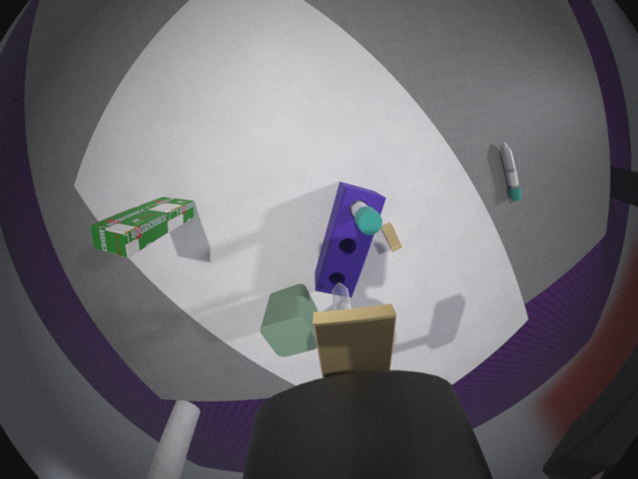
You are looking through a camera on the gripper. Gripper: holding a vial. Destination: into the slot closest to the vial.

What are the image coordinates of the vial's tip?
(338, 284)
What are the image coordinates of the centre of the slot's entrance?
(336, 279)
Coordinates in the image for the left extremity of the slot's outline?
(328, 281)
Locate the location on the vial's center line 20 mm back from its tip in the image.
(341, 298)
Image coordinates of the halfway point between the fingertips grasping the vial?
(346, 333)
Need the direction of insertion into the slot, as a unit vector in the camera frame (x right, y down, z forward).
[-0.04, -0.32, 0.95]
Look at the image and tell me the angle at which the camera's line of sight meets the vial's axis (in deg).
32
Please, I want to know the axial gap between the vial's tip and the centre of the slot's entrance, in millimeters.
7
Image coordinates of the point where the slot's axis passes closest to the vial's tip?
(337, 284)
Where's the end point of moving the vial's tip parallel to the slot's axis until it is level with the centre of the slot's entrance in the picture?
(338, 279)
